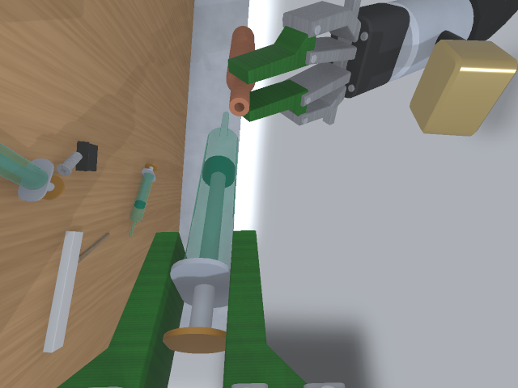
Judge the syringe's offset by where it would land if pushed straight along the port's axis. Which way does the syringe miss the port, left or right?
left
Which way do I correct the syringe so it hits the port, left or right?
right
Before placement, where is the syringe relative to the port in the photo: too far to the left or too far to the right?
It's too far to the left.
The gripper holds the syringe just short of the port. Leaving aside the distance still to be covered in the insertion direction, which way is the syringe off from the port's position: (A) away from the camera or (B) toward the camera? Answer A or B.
A
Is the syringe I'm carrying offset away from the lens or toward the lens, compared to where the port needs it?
It's offset away from the lens.
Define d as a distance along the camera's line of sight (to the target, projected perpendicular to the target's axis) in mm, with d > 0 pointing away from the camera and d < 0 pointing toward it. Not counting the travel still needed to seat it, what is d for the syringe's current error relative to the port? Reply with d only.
5.0
